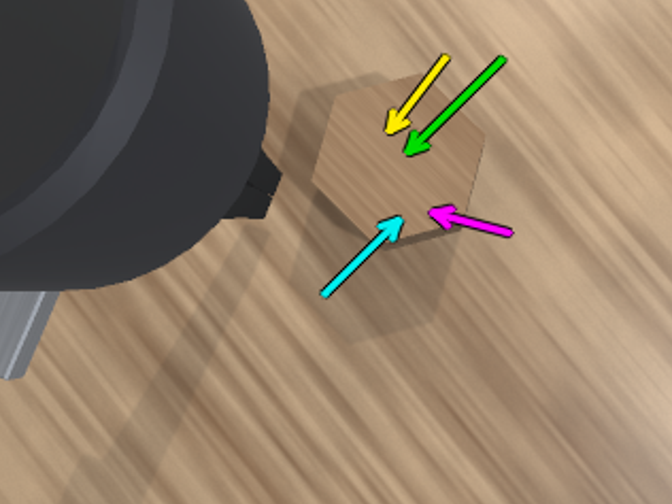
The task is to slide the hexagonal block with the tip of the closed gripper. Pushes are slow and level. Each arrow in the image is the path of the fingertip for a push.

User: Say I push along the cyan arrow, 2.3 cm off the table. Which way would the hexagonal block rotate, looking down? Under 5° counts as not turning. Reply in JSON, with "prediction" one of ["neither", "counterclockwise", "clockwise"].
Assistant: {"prediction": "counterclockwise"}
